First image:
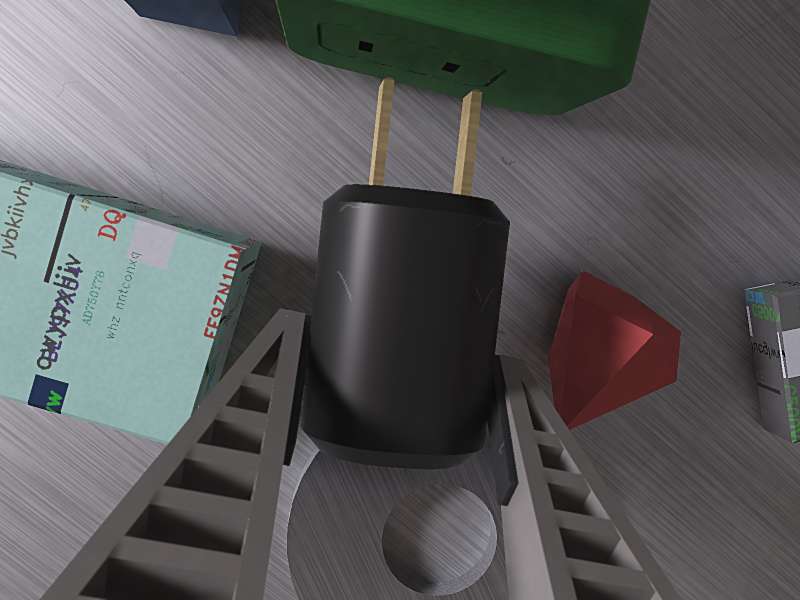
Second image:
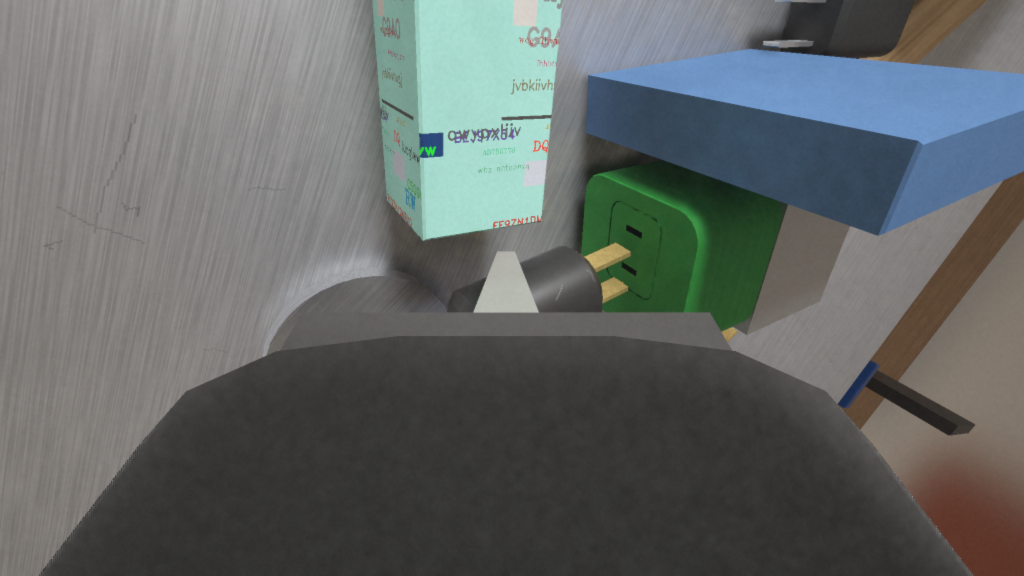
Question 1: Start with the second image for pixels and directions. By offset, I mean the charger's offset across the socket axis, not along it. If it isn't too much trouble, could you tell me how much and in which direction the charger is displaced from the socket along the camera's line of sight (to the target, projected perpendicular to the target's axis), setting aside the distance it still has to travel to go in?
1.6 mm away from the camera

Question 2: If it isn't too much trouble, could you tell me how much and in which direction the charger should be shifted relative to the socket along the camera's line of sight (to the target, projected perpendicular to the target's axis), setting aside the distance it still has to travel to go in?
1.6 mm toward the camera

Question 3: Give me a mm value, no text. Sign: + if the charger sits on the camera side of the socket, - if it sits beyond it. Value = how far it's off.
-1.6

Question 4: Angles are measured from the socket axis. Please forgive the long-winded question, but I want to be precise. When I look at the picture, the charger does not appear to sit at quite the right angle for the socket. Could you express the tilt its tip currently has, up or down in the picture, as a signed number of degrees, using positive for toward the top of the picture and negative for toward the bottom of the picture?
+6°

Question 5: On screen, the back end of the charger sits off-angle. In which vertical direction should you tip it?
Up

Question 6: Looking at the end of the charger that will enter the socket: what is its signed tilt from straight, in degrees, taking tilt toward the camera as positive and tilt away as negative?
2°

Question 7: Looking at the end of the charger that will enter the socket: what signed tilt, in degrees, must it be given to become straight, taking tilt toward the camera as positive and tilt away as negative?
-2°

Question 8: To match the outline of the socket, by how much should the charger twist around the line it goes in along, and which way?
Anticlockwise, 2°.

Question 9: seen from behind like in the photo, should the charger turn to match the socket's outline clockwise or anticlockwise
anticlockwise

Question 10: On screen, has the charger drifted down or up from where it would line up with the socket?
Down

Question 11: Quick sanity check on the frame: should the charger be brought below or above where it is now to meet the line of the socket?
Above
